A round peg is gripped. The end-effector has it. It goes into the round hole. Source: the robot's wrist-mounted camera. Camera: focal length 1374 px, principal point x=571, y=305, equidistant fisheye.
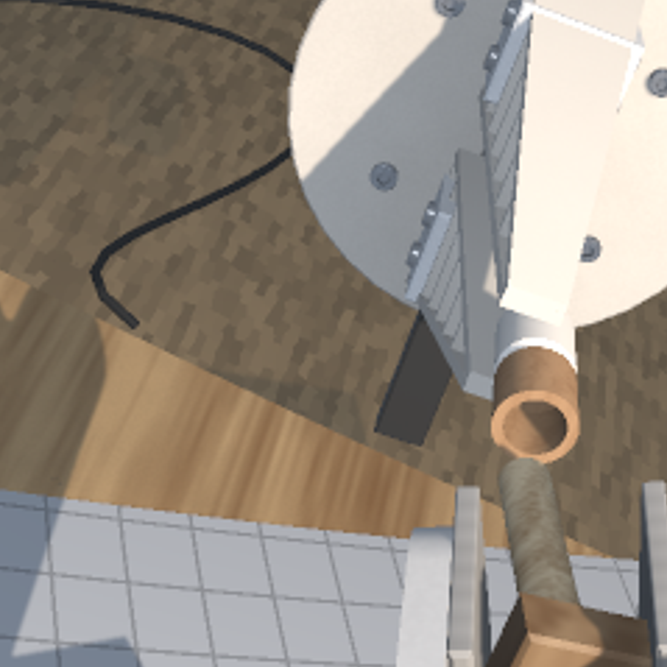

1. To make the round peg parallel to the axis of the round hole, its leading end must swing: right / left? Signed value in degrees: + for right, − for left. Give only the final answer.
+6.8
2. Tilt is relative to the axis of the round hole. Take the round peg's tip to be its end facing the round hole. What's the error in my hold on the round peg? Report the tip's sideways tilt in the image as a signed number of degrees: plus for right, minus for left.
-6.8°
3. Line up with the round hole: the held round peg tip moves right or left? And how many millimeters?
right, 1 mm
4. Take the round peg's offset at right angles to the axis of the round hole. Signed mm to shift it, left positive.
-1 mm
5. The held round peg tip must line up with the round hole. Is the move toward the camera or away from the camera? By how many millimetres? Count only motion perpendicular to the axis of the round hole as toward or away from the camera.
0 mm
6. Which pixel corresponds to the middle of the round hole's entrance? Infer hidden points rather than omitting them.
x=535, y=427
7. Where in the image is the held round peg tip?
x=524, y=478
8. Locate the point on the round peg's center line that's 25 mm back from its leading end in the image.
x=554, y=628
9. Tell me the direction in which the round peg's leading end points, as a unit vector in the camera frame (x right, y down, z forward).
[-0.14, -0.45, 0.88]
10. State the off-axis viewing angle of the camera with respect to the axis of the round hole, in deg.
32.9 degrees
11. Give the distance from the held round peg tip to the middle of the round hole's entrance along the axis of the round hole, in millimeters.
10 mm
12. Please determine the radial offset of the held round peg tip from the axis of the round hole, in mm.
1 mm
